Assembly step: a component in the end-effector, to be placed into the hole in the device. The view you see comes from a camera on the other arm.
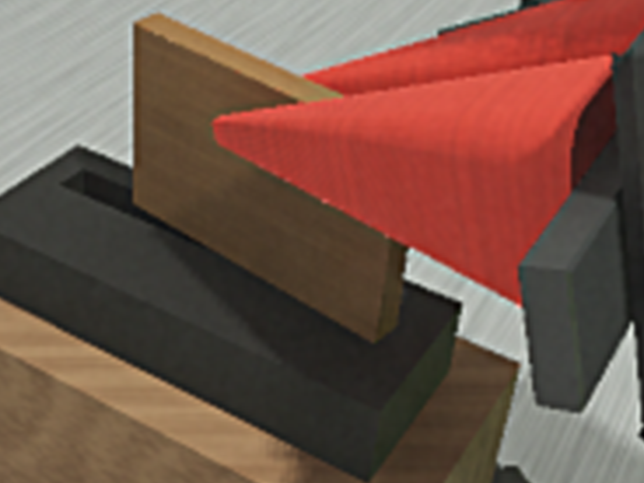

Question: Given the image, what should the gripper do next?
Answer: Roll the component 9° anticlockwise, as seen from its upper end. Move the component 13.4 mm to the left and 13.3 mm away from the viewer. Then slide it straight in.

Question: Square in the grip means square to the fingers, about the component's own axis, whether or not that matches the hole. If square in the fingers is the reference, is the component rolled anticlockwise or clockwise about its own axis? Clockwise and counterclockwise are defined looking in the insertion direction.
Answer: clockwise

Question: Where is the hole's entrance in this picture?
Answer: (191, 227)

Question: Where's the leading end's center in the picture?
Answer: (255, 261)

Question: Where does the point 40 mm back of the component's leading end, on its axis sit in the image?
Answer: (269, 82)

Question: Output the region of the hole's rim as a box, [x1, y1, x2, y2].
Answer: [59, 168, 335, 295]

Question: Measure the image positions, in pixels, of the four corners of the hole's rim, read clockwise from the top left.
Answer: (59, 184), (83, 168), (335, 274), (315, 295)

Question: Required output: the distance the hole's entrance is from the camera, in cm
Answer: 23.7 cm

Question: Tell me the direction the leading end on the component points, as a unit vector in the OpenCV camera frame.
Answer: [-0.06, 0.84, 0.55]

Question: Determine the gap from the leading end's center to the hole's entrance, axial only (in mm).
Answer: 2.4 mm

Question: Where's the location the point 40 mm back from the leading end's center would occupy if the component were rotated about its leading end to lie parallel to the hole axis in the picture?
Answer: (269, 82)

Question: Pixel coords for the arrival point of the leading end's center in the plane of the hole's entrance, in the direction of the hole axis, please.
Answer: (255, 270)
